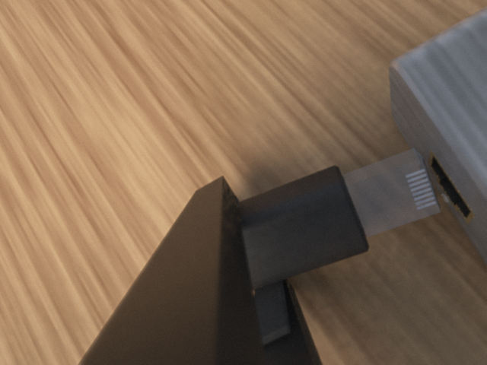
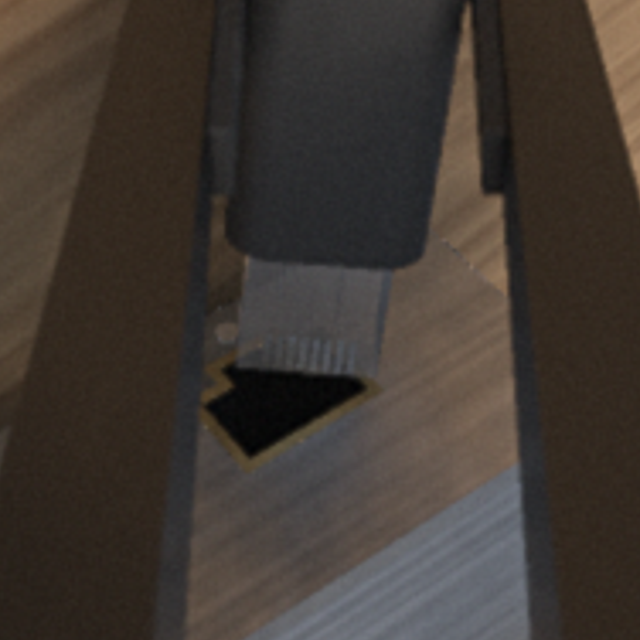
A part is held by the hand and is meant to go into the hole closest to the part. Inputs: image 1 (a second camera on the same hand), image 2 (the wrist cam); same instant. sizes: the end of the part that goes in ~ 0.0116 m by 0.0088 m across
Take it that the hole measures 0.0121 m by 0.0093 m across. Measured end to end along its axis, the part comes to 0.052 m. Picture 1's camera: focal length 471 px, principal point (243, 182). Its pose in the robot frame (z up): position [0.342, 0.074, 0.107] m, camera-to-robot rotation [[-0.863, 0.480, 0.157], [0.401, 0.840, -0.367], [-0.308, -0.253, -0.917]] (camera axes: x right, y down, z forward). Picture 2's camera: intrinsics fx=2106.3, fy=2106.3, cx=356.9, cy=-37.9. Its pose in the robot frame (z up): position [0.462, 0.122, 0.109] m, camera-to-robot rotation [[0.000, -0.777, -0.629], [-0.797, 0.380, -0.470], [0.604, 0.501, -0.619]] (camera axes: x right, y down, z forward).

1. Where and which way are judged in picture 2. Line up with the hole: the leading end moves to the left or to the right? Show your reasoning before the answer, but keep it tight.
Leading end at (307, 346), hole at (285, 397)
Gap along the axis ≈ 2.2 mm
Pushed straight in, it lands at (307, 363)
Its miss has a component of 23.3 px to the right
Scale that way ≈ 11.94 px/mm
Offset = 23.3 / 11.94 = 2.0 mm
Answer: left

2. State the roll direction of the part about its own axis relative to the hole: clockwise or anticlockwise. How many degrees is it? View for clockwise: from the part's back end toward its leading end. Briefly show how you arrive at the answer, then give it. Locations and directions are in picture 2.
Across its leading end, its midline runs from (238, 340) to (375, 351)
Matched to the hole, that would run from (250, 371) to (361, 321)
So it's rolled about 37° clockwise
Answer: clockwise, 37°

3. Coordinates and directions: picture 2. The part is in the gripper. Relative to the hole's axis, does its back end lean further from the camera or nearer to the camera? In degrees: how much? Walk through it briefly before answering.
Leading end at (307, 346)
30 mm back along its center line: (345, 58)
If it were straight, that would be at (301, 80)
The difference has a component of 24.1 px further from the camera
At about 8.86 px/mm, that's 24.1 / 8.86 = 2.7 mm
Its back end leans asin(2.7 / 30) = 5° that way, so its leading end points nearer to the camera
Answer: further, 5°

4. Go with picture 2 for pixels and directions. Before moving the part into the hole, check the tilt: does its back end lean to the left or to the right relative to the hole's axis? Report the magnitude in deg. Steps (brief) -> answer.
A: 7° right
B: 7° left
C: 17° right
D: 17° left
Leading end at (307, 346)
30 mm back along its center line: (345, 58)
If it were straight, that would be at (301, 80)
The difference has a component of 45.0 px to the right
At about 13.25 px/mm, that's 45.0 / 13.25 = 3.4 mm
Its back end leans asin(3.4 / 30) = 7° that way, so its leading end points to the left
Answer: A
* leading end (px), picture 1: (427, 179)
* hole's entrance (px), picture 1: (449, 187)
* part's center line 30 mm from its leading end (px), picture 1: (284, 230)
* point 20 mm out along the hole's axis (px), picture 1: (353, 236)
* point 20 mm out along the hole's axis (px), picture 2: (279, 229)
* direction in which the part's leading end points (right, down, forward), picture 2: [-0.11, 0.83, 0.55]
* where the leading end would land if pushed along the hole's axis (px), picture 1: (438, 173)

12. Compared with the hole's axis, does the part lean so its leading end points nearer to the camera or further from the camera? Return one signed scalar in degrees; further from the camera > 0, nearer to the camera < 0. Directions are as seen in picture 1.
-2

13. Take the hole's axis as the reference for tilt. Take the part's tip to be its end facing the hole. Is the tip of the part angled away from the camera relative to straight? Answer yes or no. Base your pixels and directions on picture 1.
no
